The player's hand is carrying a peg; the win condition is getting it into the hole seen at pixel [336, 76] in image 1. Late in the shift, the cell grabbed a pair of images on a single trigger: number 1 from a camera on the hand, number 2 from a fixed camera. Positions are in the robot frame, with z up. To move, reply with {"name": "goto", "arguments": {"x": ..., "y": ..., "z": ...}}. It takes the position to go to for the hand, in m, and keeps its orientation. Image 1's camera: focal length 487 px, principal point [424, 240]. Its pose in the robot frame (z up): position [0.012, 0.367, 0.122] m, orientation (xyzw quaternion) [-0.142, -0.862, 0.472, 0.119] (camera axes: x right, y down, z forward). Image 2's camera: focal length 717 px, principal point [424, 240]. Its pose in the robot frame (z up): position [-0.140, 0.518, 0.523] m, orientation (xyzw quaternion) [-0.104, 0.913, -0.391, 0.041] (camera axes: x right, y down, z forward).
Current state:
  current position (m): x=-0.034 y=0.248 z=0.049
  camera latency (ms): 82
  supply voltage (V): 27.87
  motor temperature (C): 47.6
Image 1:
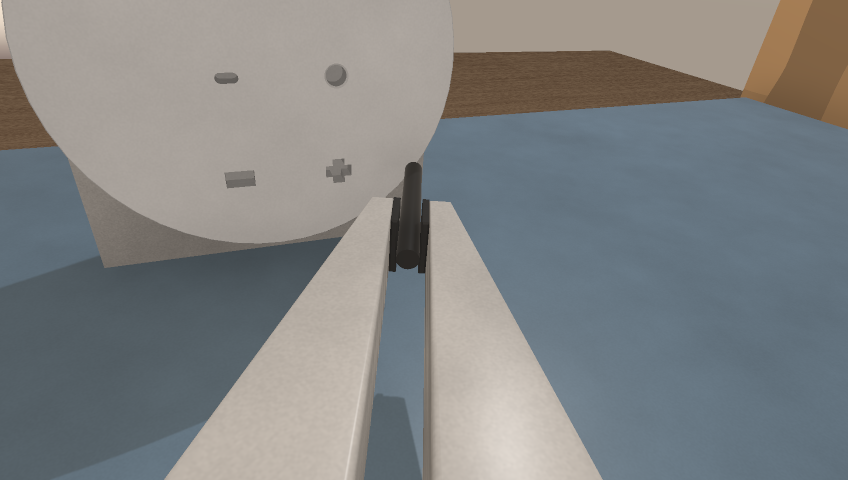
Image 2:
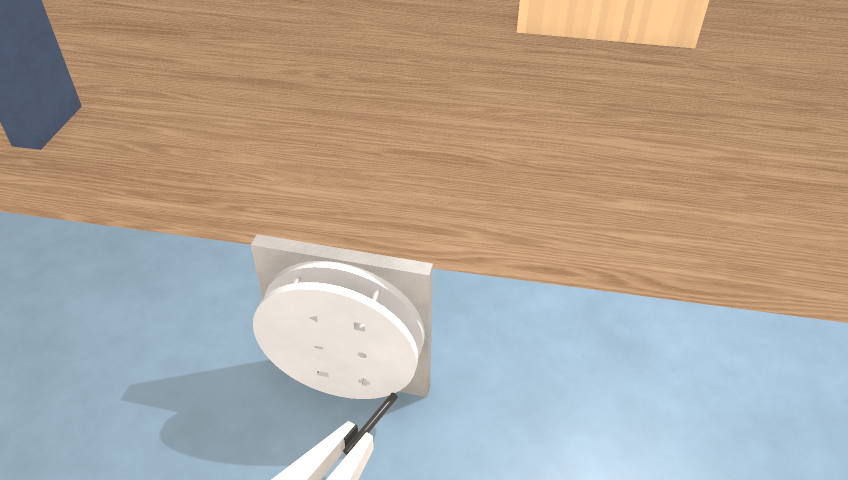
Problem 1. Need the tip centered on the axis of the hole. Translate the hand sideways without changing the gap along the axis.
{"name": "goto", "arguments": {"x": -0.007, "y": 0.248, "z": 0.082}}
